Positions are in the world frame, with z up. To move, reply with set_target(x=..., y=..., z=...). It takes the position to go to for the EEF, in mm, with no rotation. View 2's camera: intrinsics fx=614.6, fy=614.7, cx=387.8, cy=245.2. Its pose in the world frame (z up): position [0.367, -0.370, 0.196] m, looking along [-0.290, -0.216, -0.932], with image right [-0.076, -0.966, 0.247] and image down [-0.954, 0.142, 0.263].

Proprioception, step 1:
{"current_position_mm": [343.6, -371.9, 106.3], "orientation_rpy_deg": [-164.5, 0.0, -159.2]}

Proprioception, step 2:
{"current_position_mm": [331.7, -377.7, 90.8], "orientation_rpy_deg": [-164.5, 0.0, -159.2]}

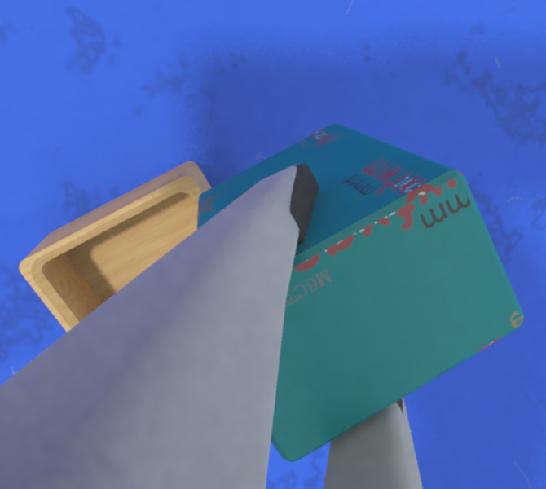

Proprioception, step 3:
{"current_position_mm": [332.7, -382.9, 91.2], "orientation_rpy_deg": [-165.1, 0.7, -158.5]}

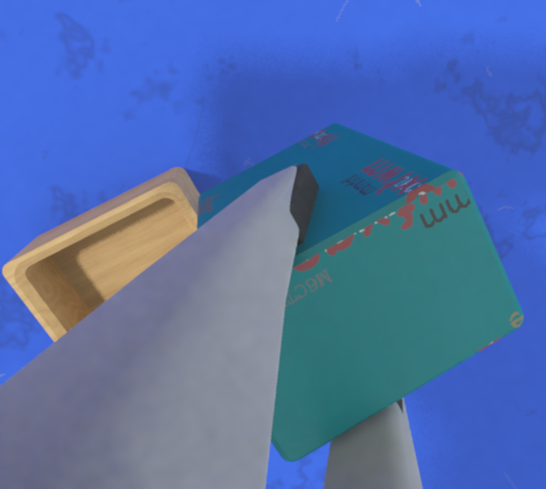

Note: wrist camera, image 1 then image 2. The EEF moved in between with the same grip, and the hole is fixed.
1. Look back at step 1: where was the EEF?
[343.6, -371.9, 106.3]
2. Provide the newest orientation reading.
[-165.1, 0.7, -158.5]
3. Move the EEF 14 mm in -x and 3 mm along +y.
set_target(x=318.7, y=-379.9, z=91.2)
